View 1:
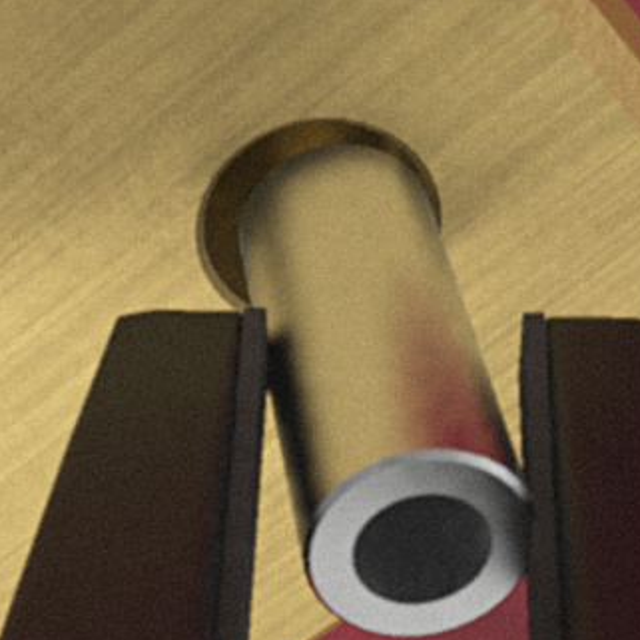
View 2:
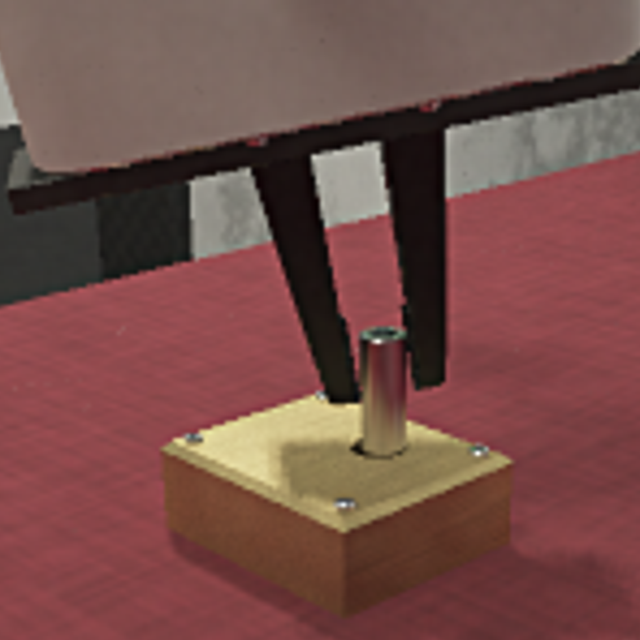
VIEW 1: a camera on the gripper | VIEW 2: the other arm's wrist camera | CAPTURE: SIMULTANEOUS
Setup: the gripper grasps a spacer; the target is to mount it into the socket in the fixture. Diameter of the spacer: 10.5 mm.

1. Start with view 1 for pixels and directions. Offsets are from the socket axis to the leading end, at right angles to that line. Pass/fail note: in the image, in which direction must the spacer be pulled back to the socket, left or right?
Left
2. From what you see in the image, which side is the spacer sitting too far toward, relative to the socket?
The right
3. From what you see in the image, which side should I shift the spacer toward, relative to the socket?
The left
